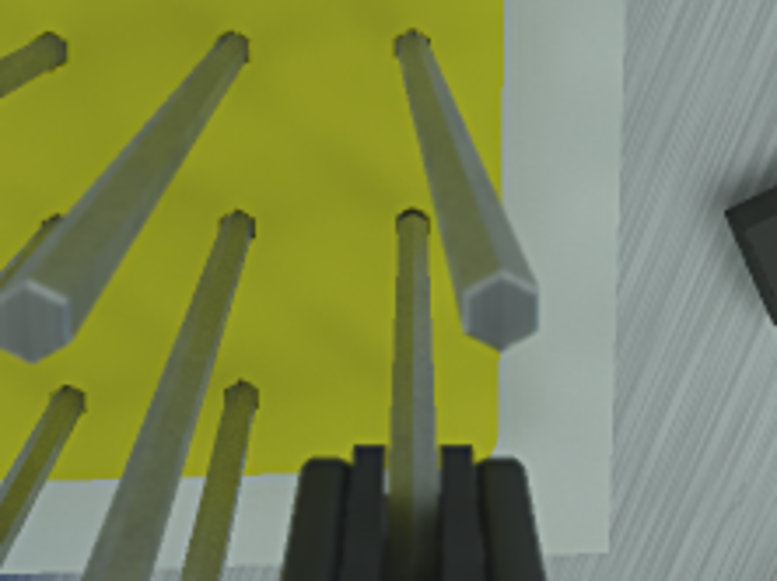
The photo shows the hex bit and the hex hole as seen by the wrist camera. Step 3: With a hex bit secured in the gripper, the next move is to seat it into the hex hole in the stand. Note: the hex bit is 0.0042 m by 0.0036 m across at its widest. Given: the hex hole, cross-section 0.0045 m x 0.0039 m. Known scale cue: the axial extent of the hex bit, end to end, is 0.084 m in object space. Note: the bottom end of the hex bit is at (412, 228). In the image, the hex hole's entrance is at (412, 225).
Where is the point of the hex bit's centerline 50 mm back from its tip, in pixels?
(412, 453)
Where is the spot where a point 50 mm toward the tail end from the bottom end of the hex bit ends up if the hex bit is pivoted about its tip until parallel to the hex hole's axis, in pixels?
(447, 441)
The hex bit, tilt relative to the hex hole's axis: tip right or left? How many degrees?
Right, 3°
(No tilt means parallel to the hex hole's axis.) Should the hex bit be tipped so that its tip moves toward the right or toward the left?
Its tip should move toward the left.
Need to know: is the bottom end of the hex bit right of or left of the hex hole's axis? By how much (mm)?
0.0 mm
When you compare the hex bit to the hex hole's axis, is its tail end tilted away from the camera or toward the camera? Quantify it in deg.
Away, 1°
